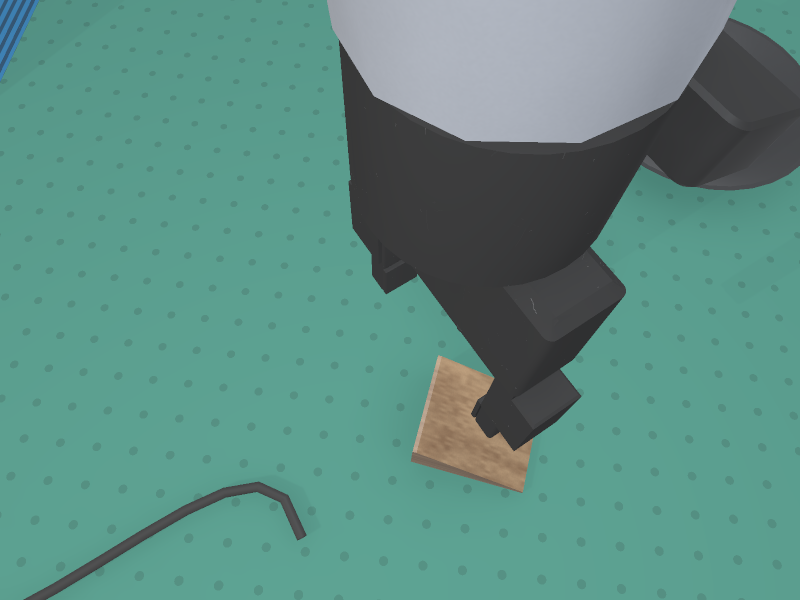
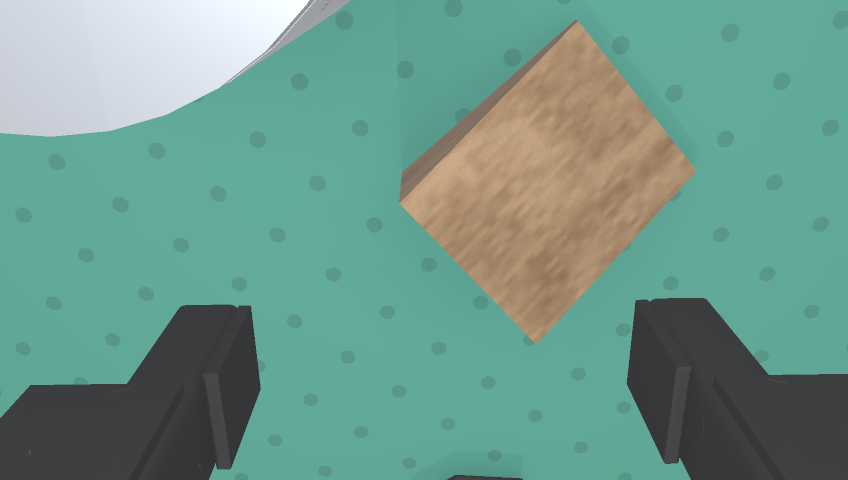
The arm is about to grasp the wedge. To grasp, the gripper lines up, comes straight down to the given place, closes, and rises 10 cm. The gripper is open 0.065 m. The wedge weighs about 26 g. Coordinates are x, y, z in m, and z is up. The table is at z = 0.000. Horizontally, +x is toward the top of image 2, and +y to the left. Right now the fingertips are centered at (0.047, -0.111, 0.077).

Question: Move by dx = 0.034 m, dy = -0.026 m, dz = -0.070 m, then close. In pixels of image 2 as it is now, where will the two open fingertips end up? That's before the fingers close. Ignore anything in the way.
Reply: (410, 84) and (672, 80)

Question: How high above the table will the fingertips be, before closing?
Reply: 0.006 m

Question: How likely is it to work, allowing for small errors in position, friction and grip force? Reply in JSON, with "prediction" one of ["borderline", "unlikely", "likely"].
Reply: {"prediction": "unlikely"}
